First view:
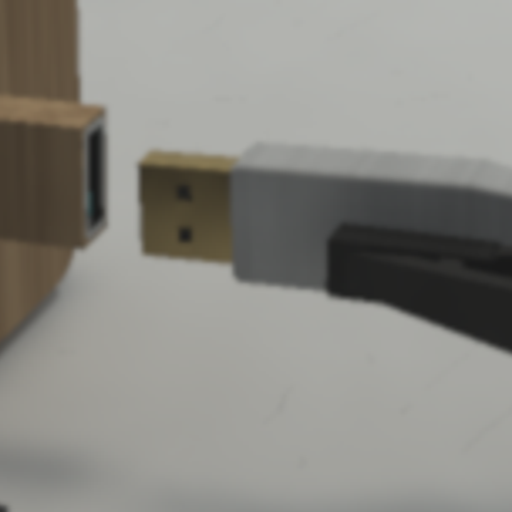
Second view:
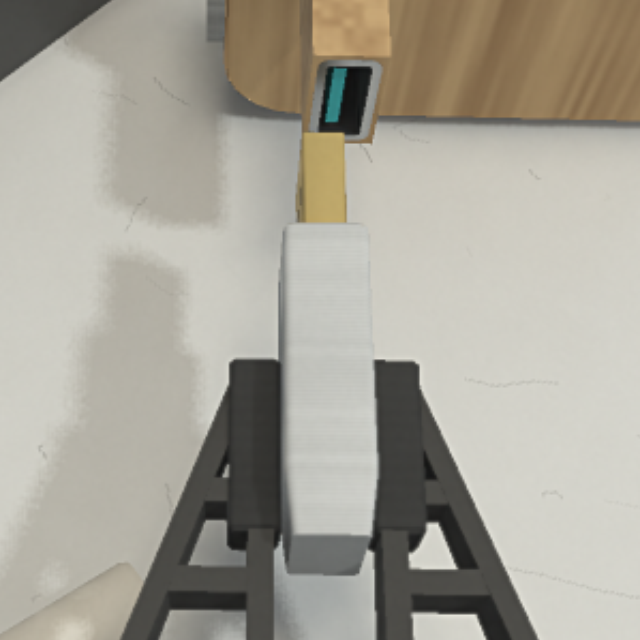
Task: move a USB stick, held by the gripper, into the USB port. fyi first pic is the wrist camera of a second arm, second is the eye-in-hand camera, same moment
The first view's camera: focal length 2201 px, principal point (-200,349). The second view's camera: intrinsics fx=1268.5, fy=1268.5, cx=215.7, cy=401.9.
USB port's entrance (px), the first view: (95,178)
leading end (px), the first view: (145,202)
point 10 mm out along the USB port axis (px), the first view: (173,187)
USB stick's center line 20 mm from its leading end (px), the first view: (310,217)
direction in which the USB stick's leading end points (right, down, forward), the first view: [-0.87, -0.12, 0.48]
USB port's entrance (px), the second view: (344,101)
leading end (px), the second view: (319,164)
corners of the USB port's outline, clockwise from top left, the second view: (327,65), (373,66), (359,135), (316,134)
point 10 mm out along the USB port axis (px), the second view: (346,178)
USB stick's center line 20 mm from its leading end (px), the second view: (322,325)
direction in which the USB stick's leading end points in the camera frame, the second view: [0.02, -0.91, 0.42]
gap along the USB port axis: 7 mm
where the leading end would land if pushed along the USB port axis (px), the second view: (318,108)
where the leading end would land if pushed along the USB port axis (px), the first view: (86,196)

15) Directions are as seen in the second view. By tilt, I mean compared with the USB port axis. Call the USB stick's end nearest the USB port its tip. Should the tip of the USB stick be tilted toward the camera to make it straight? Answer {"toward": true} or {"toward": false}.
{"toward": true}

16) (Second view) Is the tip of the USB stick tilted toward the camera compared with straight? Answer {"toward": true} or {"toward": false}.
{"toward": false}

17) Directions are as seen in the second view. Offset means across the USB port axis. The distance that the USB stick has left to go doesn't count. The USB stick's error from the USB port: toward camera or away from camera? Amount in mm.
Away from camera, 1 mm.

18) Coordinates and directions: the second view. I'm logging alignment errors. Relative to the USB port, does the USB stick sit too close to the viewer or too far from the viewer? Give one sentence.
It sits too far from the viewer.

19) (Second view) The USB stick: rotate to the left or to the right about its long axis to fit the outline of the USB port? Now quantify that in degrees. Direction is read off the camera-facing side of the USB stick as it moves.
right, 1°

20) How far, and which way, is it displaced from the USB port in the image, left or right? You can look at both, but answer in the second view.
3 mm left

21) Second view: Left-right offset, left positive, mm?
3 mm

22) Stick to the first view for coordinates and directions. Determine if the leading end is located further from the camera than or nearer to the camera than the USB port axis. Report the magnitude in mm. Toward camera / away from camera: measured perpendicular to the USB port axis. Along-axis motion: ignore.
nearer, 2 mm
